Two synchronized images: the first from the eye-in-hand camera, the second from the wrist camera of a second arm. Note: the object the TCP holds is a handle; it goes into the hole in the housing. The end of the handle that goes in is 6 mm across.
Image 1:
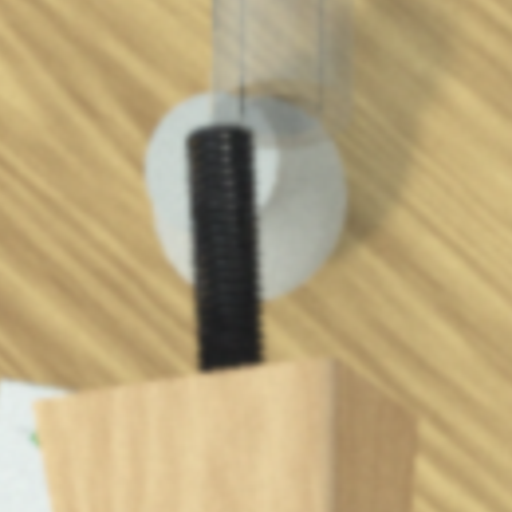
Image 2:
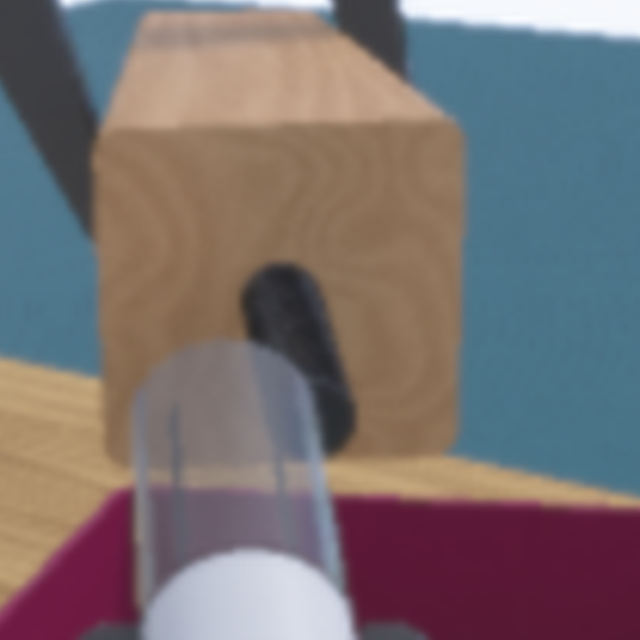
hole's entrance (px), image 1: (282, 115)
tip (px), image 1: (219, 136)
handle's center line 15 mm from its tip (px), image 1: (229, 318)
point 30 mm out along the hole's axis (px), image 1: (281, 478)
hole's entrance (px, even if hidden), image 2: (223, 420)
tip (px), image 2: (312, 422)
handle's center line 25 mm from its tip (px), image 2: (278, 287)
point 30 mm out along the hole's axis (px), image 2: (201, 218)
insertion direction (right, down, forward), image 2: [0.06, 0.54, -0.84]
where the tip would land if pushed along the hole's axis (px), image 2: (313, 425)
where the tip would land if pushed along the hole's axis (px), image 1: (219, 130)
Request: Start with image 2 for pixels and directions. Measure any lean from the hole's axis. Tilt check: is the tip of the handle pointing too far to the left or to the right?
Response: right
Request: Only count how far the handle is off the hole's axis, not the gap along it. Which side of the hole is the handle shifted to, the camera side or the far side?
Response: The far side, 1.3 mm.
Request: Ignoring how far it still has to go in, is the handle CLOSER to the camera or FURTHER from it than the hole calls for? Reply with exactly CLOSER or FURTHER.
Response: FURTHER
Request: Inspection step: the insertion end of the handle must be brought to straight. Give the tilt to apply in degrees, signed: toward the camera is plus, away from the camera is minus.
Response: -6.4°
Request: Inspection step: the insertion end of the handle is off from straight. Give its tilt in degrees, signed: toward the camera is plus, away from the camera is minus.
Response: 6.4°
